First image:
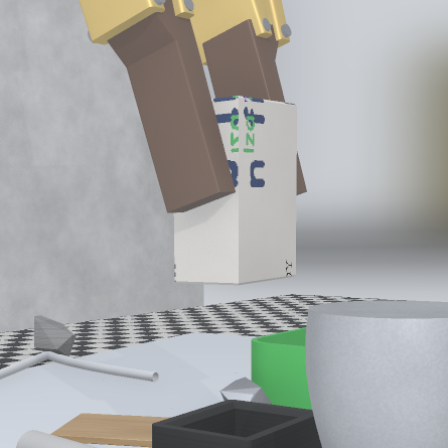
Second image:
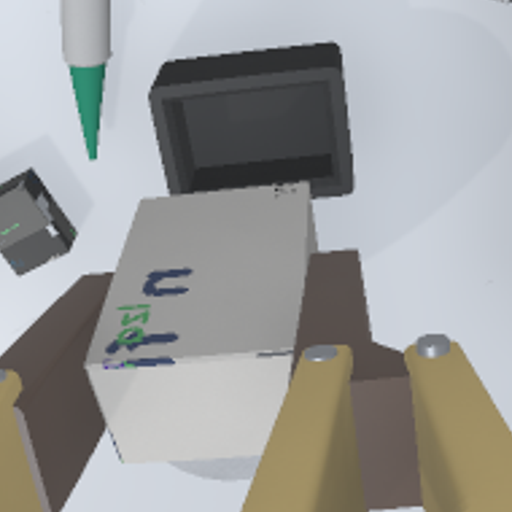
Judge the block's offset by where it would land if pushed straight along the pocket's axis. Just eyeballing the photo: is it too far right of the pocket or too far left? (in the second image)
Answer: It's too far left.
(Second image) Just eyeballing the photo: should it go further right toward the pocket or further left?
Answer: It should go further right.
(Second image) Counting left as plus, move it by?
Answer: -1.4 mm
